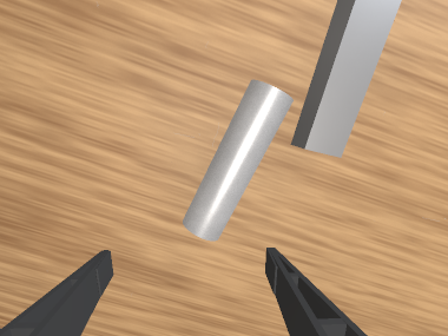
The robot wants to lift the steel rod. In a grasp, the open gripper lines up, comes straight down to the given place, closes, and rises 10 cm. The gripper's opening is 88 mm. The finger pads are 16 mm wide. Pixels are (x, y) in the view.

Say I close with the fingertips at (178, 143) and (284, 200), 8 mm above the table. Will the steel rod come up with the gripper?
Yes
